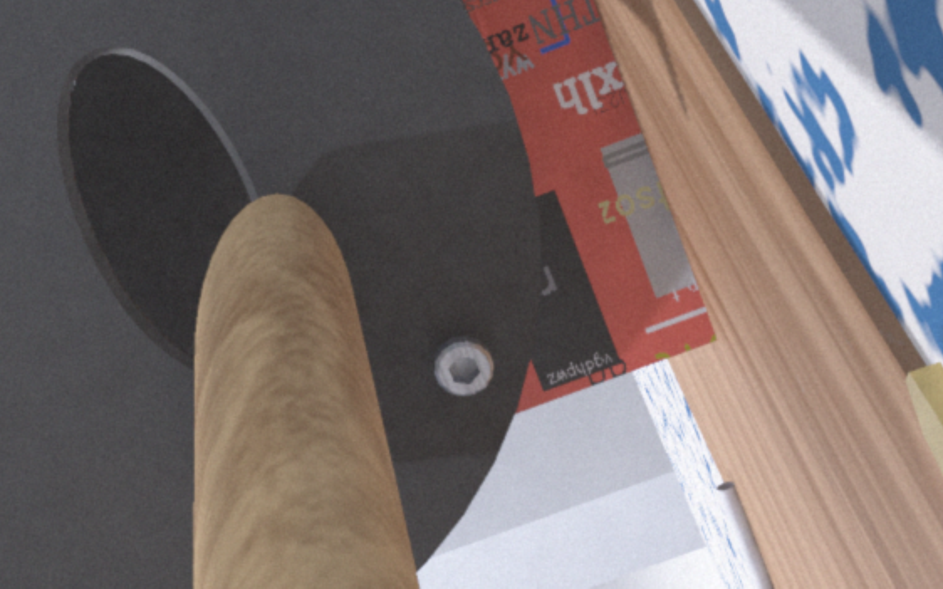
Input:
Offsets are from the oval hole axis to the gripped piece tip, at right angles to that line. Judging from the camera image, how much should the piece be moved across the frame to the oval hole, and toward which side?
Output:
14.3 mm toward the left

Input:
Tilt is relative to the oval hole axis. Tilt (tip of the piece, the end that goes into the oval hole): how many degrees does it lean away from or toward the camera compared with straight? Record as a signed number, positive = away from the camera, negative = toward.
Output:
-3°

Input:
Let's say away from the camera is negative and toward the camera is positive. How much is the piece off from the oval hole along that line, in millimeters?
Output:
-10.9 mm

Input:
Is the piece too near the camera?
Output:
No

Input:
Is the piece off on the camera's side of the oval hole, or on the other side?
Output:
the other side

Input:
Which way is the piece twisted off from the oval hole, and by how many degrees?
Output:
Clockwise, 22°

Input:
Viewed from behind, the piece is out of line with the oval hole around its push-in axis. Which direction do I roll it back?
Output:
Counterclockwise

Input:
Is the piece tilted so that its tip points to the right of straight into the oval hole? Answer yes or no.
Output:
no

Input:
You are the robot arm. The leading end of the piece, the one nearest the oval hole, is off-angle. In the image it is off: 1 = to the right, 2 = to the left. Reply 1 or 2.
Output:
2

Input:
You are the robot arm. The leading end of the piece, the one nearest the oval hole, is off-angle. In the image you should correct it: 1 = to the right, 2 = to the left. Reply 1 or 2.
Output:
1
